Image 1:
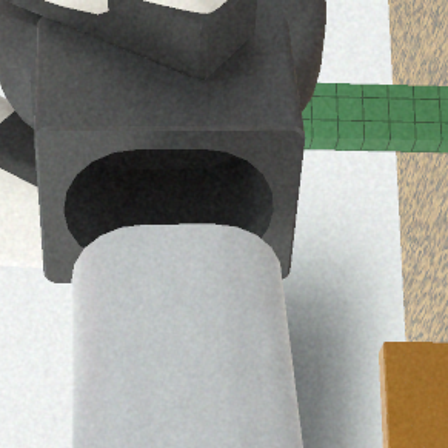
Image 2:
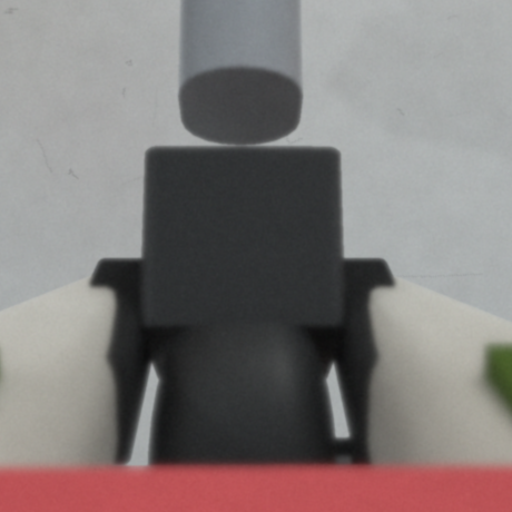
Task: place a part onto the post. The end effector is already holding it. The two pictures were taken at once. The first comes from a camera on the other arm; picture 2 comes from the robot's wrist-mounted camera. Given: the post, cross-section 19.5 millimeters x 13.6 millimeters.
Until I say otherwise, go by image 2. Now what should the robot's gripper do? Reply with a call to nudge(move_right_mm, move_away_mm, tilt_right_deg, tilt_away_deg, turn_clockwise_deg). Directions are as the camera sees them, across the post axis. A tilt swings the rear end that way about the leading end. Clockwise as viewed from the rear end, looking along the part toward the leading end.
nudge(-0.3, 0.3, 0, 0, 0)
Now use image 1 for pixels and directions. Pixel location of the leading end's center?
x=169, y=210
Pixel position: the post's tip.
x=177, y=281
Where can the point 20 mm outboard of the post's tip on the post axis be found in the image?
x=168, y=144
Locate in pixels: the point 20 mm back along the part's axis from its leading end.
x=161, y=84
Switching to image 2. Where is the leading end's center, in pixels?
x=242, y=193
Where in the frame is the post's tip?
x=240, y=108
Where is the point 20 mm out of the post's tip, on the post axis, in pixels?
x=240, y=279
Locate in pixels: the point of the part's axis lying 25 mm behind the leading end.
x=242, y=422
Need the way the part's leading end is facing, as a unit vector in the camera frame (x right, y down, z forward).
[0.00, -0.95, 0.30]
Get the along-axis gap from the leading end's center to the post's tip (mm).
10 mm
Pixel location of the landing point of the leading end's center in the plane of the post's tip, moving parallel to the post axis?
x=242, y=107
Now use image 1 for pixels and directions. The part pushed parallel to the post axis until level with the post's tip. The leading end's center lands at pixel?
x=173, y=283
